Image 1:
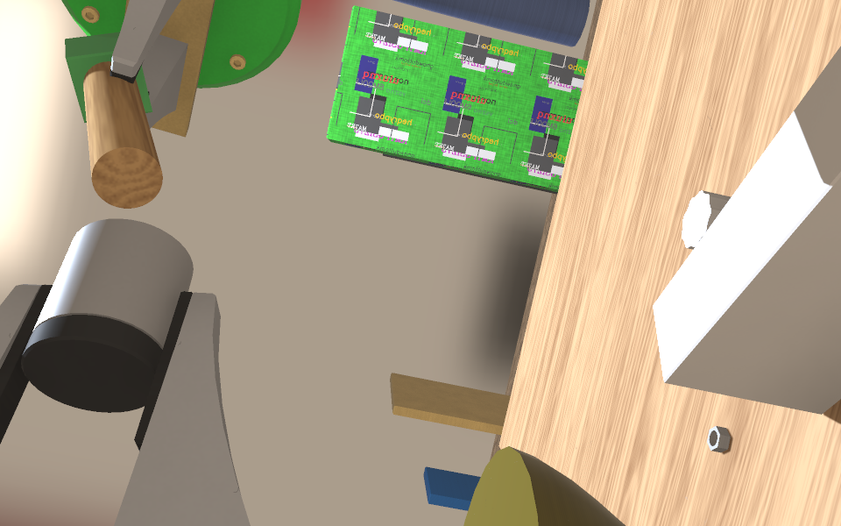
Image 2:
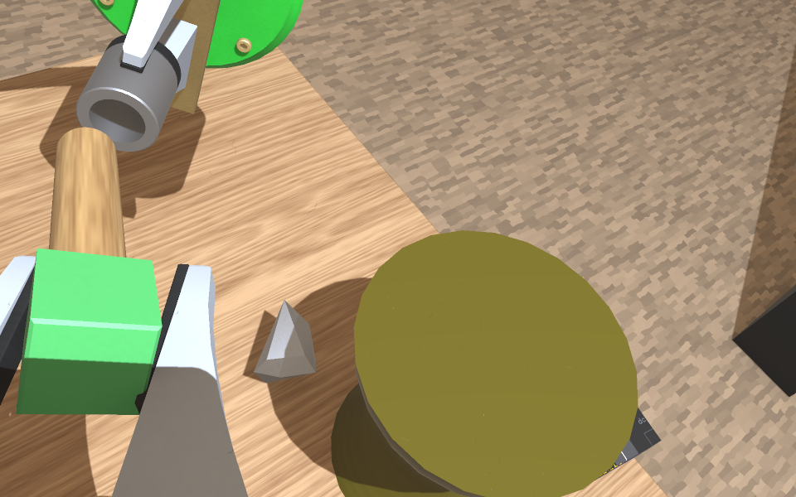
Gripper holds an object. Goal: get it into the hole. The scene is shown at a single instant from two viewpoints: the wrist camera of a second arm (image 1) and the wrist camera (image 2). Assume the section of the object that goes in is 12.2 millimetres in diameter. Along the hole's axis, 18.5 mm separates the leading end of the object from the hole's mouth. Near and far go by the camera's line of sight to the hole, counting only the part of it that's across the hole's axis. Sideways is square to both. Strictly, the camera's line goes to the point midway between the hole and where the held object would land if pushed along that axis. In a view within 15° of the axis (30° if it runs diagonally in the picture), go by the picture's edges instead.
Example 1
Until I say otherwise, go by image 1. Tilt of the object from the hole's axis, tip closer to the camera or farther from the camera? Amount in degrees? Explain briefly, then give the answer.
Tip at (127, 178)
50 mm back along its center line: (112, 94)
If it were straight, that would be at (184, 35)
The difference has a component of 68.3 px farther from the camera
At about 3.46 px/mm, that's 68.3 / 3.46 = 19.7 mm
Its tail end leans asin(19.7 / 50) = 23° that way, so its tip points closer to the camera
Final answer: Closer, 23°
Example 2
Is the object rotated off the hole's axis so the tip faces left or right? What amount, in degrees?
Right, 12°
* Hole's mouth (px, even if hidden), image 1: (134, 259)
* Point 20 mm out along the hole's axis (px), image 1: (161, 181)
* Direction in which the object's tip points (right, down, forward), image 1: [0.39, 0.49, -0.78]
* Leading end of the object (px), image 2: (86, 153)
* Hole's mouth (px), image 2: (117, 121)
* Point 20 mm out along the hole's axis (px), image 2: (91, 176)
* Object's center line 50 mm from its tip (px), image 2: (88, 275)
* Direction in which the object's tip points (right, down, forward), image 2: [-0.35, -0.51, 0.78]
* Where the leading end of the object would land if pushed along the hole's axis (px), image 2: (112, 102)
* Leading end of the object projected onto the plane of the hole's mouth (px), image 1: (99, 251)
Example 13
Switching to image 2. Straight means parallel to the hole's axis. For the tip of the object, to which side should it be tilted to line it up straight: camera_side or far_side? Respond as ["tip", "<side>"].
["tip", "camera_side"]
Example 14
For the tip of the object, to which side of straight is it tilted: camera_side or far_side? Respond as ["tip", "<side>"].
["tip", "far_side"]
